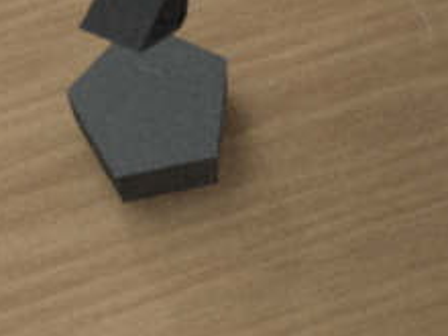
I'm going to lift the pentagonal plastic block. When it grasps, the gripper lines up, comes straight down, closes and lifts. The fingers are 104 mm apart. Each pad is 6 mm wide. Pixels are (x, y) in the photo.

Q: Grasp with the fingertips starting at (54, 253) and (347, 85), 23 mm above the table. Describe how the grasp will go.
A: It slips out as the fingers close.
